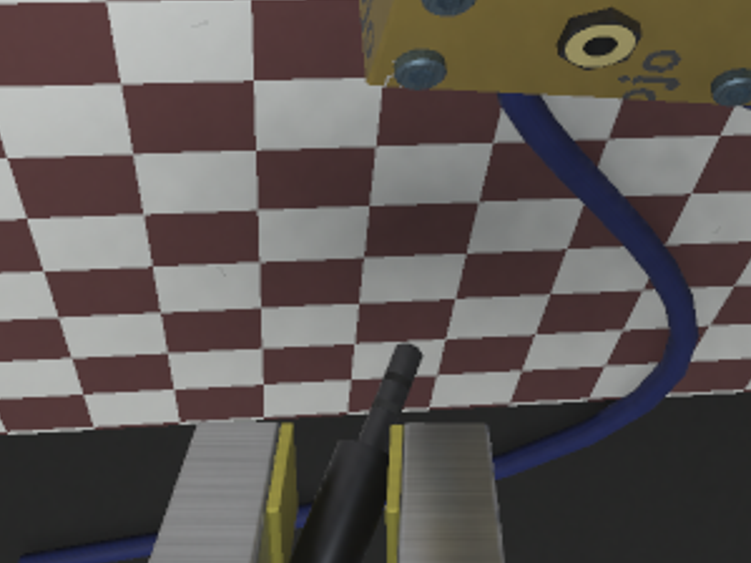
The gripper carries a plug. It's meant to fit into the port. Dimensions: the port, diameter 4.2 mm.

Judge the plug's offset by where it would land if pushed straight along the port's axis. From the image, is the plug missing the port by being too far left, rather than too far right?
Yes
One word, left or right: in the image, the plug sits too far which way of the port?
left
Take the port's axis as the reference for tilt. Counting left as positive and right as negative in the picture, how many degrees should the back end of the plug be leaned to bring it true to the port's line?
-25°
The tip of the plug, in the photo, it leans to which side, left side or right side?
right
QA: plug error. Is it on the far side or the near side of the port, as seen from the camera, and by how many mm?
Far side, 16 mm
